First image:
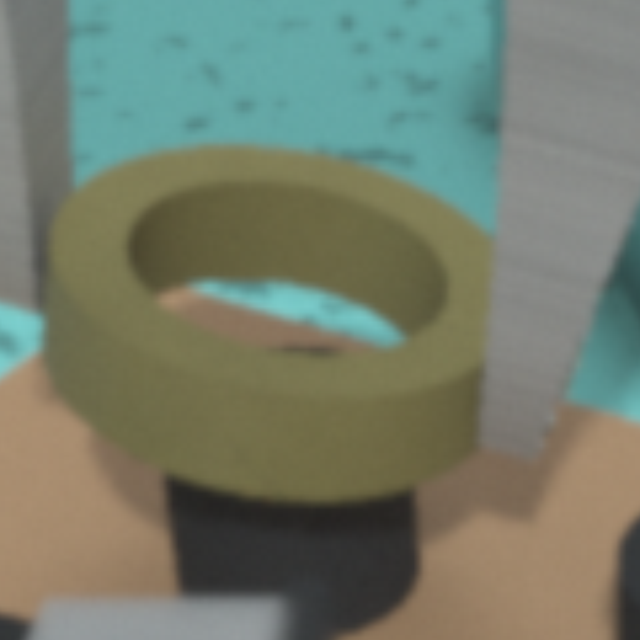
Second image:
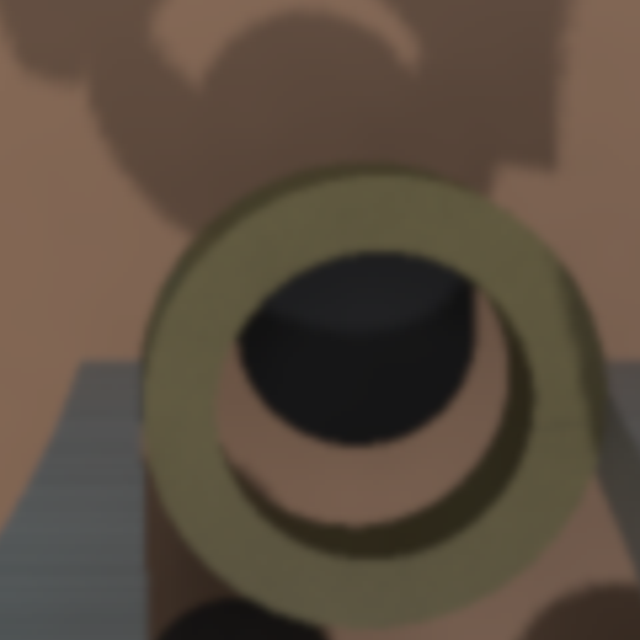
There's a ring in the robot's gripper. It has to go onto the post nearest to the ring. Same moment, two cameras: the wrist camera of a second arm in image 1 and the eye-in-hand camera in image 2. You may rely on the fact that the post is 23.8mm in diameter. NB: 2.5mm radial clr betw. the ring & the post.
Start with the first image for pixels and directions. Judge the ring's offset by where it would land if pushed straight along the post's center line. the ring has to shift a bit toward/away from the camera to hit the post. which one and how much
away, 3.0 mm
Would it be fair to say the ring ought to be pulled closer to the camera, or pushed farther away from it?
pushed
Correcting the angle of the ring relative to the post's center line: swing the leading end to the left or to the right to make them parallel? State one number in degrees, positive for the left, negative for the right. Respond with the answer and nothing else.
-12
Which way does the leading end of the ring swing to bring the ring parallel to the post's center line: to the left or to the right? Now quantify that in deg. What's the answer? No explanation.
12° right
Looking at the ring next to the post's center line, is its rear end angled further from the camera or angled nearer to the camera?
nearer
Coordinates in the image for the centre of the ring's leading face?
(274, 366)
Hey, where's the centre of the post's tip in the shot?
(283, 410)
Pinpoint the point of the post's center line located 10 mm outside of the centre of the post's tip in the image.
(275, 318)
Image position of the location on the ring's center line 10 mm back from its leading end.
(288, 273)
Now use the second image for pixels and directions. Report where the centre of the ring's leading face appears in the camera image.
(357, 379)
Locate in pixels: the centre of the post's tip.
(354, 332)
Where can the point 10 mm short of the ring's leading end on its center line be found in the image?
(374, 405)
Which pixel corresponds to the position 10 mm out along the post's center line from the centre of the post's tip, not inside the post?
(348, 358)
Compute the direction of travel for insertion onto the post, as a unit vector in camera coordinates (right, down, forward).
[0.18, -0.25, 0.95]
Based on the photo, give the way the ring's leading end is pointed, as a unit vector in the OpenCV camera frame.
[-0.03, -0.21, 0.98]
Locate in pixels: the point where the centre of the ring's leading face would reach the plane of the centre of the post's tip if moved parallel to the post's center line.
(361, 362)
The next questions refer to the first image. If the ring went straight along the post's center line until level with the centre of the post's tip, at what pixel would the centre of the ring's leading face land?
(280, 428)
